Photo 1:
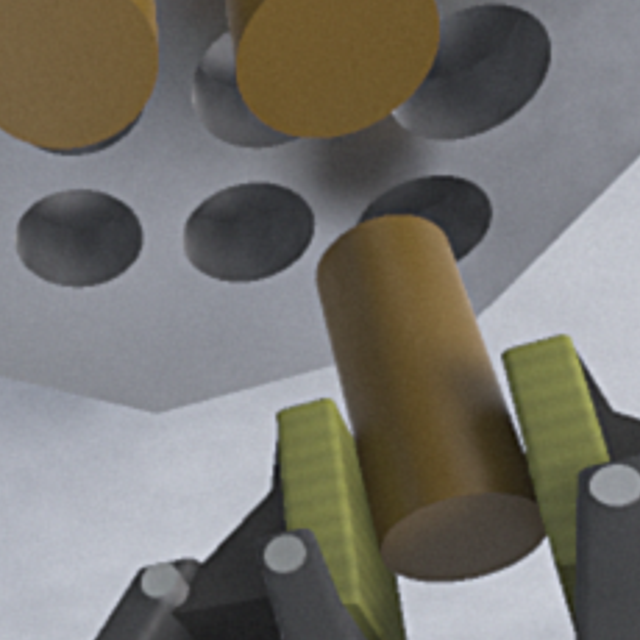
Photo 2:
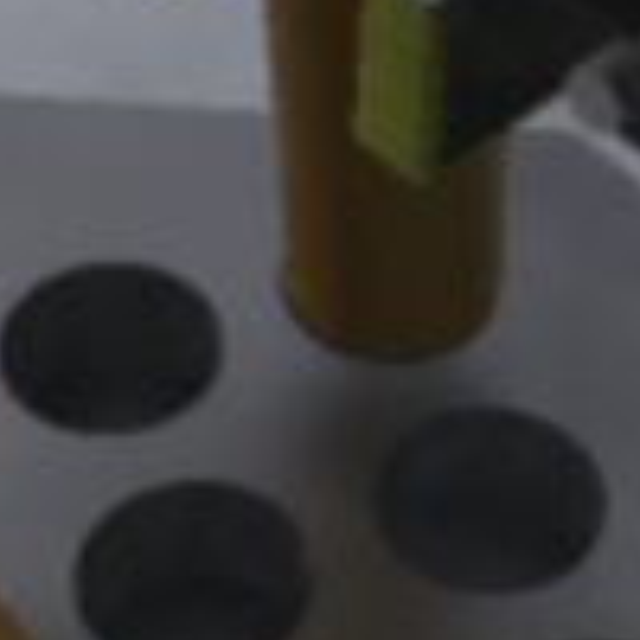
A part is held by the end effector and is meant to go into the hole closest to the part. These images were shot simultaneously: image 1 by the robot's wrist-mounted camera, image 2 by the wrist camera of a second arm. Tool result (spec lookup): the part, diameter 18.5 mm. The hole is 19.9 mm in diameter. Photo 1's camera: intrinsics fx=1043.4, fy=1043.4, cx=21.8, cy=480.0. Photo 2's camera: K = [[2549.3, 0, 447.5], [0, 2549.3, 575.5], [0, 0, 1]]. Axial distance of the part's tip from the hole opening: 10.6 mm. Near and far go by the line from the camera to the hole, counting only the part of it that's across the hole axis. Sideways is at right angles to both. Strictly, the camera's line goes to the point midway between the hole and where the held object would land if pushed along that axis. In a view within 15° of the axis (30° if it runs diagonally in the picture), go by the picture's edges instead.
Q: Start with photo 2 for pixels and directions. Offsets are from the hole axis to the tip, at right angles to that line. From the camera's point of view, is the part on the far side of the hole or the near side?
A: The near side
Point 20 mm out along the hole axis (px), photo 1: (448, 326)
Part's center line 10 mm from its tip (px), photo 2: (392, 185)
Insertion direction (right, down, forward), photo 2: [-0.04, 0.58, 0.82]
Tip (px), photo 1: (381, 267)
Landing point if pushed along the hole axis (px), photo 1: (369, 217)
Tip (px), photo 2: (395, 270)
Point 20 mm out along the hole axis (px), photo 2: (395, 117)
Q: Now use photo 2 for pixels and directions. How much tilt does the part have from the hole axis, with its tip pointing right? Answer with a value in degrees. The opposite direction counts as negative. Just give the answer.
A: +2.6
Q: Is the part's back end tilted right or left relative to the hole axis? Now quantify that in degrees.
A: 2.6 degrees left
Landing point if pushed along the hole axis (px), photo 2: (392, 352)
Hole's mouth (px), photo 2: (390, 279)
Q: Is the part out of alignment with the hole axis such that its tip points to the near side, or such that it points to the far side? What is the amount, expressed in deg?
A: 0.7 degrees to the near side
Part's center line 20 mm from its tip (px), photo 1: (412, 369)
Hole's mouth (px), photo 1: (421, 228)
